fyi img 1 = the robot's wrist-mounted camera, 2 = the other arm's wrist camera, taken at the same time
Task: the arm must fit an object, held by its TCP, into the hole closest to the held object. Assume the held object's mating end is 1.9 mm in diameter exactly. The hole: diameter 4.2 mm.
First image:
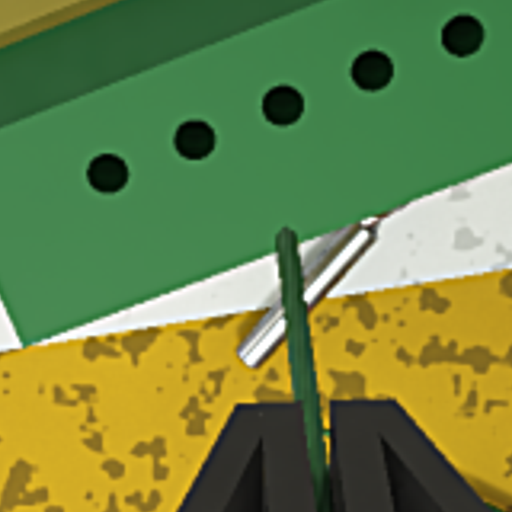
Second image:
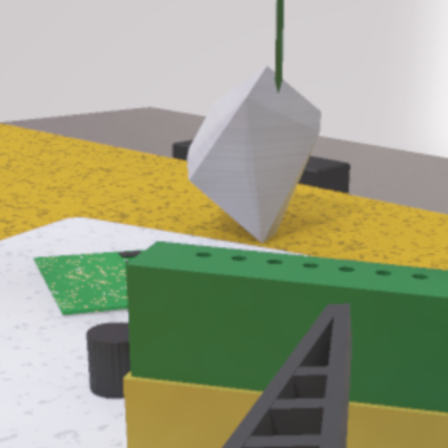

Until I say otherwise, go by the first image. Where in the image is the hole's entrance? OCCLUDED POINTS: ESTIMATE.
(282, 105)
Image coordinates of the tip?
(284, 227)
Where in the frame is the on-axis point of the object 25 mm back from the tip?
(299, 341)
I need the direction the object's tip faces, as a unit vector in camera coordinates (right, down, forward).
[0.01, -0.47, 0.88]
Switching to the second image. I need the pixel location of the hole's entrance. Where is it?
(274, 261)
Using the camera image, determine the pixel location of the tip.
(278, 93)
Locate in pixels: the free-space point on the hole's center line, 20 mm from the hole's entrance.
(276, 183)
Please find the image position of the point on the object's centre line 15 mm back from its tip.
(279, 26)
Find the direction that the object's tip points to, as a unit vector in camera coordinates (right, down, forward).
[-0.07, 0.91, 0.41]
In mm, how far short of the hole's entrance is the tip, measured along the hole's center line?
41.1 mm
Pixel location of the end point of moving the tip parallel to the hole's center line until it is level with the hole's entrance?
(274, 258)
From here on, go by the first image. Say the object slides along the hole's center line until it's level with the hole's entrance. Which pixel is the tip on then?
(266, 83)
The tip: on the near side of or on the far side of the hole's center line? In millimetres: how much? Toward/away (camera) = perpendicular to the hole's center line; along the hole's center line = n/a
near side, 2.5 mm
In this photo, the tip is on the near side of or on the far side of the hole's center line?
near side
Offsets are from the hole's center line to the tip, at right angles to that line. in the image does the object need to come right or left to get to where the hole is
right
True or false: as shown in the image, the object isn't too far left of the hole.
False
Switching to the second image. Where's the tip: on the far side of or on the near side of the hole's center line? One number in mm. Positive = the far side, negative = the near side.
2.8
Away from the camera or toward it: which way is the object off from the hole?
away
